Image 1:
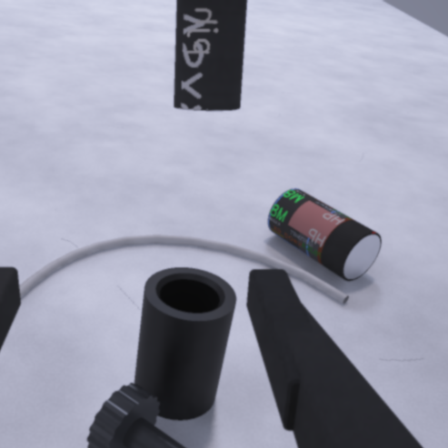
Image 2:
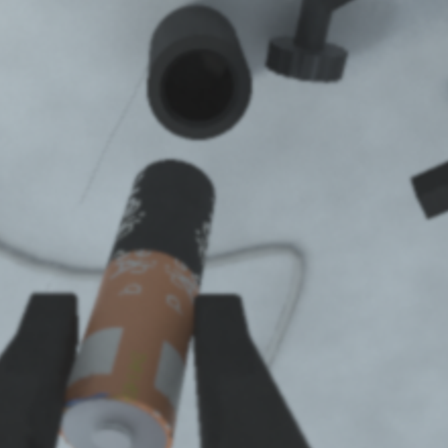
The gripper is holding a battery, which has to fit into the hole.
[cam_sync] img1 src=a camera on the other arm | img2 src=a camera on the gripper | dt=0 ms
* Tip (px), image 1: (206, 108)
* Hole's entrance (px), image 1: (190, 292)
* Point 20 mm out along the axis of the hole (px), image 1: (199, 236)
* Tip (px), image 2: (174, 194)
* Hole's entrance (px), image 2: (199, 89)
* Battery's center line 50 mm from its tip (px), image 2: (131, 363)
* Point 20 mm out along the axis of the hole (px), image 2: (202, 112)
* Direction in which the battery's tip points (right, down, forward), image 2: [0.17, -0.67, 0.73]
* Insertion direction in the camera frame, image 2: [0.02, -0.52, 0.85]
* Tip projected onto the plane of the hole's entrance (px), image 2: (172, 115)
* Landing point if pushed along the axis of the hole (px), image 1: (182, 273)
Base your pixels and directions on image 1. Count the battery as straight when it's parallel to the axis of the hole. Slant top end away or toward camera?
toward
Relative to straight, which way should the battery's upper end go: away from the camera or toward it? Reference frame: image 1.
Its upper end should go toward the camera.
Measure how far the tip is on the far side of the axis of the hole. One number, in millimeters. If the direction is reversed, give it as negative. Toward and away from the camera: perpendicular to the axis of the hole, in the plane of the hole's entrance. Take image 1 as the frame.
9.8
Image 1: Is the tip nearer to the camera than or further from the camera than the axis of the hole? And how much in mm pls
Further, 9.8 mm
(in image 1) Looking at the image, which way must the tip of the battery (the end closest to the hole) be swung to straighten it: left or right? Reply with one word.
left
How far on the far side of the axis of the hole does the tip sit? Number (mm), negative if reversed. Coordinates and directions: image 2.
6.5
